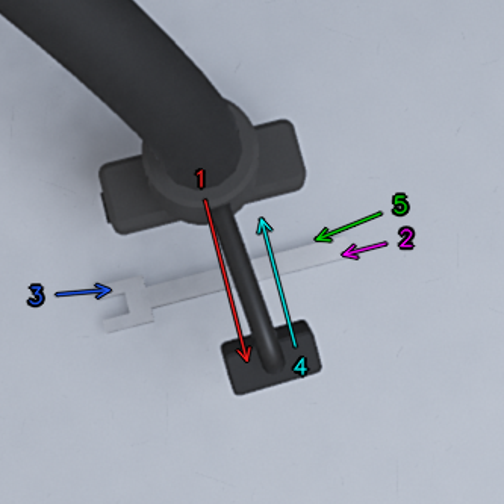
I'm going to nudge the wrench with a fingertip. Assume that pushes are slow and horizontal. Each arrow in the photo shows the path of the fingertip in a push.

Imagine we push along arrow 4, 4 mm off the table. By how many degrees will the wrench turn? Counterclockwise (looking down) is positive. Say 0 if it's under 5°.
31
